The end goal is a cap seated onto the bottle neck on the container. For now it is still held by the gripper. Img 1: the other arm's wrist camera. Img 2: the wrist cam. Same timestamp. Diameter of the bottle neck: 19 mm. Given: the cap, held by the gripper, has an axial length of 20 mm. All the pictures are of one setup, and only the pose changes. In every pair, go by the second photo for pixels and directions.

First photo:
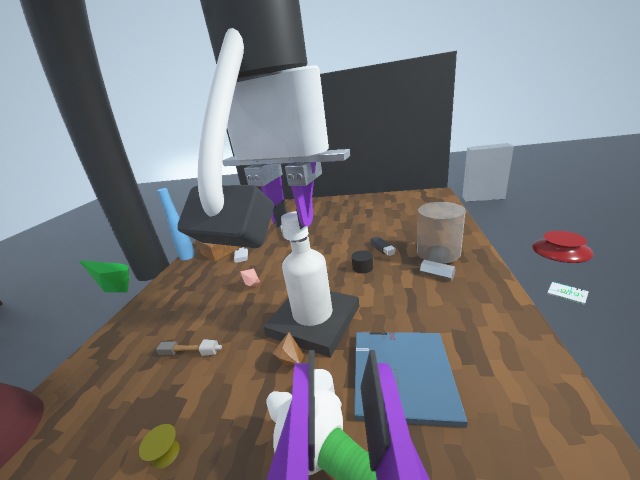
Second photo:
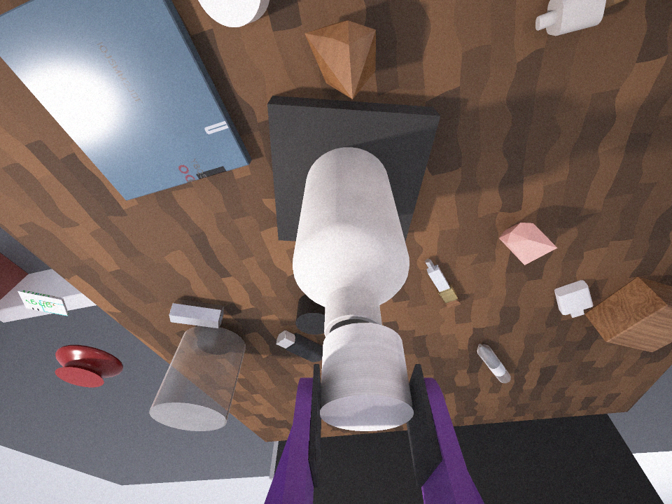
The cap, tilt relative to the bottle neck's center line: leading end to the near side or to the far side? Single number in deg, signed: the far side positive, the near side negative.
-0.5
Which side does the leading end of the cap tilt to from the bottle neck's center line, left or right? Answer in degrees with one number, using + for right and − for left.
0.8
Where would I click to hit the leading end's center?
(362, 345)

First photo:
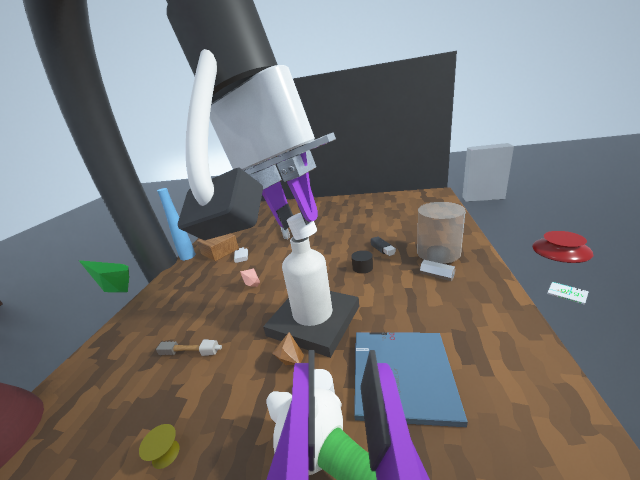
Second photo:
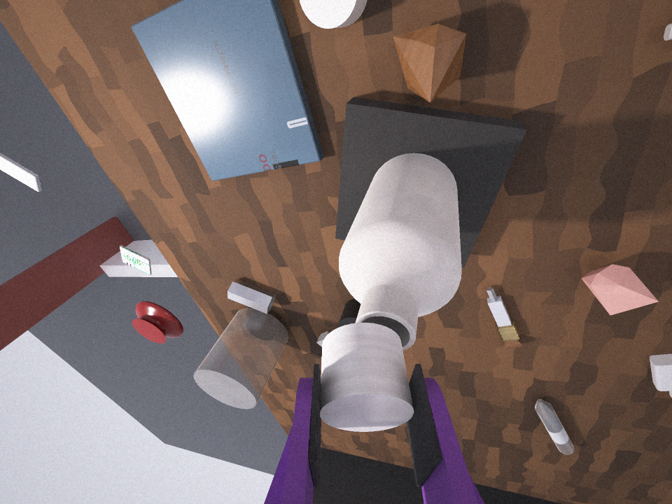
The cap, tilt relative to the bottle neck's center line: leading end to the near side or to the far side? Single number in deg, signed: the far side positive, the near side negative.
-1.7
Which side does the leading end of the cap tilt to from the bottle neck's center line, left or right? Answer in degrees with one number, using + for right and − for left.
-16.4
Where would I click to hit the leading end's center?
(361, 345)

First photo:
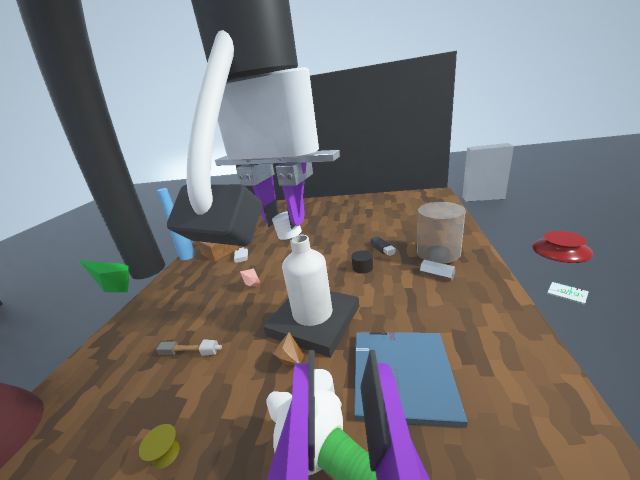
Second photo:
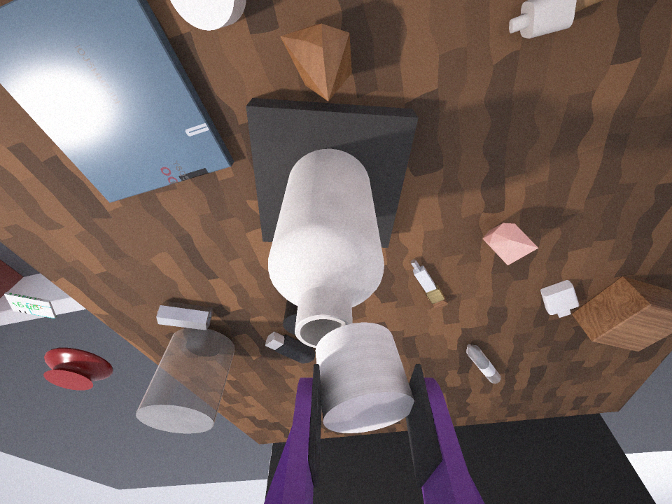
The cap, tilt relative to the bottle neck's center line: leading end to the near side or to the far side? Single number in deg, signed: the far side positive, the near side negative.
0.2
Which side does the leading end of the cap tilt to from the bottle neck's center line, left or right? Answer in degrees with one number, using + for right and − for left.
-8.5
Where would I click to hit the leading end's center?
(354, 346)

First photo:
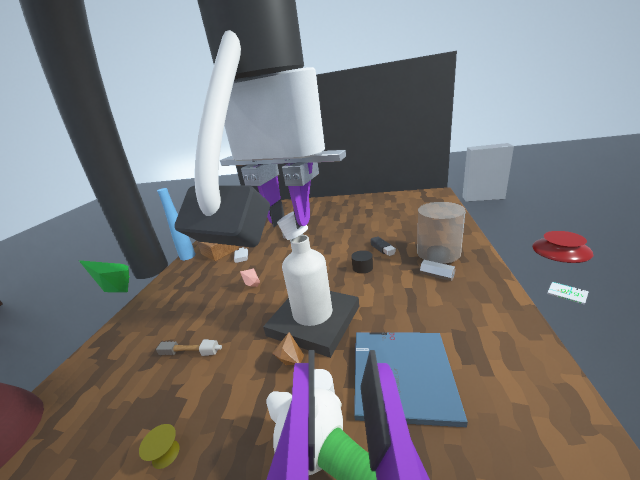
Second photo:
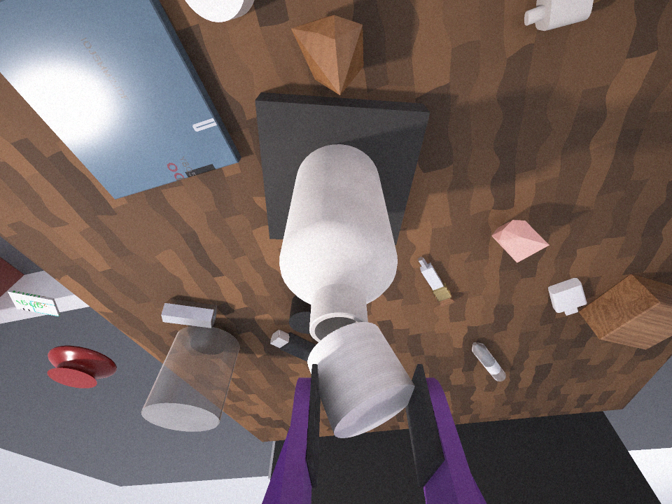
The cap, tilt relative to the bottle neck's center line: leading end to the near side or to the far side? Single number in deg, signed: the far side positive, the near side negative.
-0.9
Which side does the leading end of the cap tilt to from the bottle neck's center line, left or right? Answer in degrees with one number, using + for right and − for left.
-23.2
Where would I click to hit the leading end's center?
(344, 348)
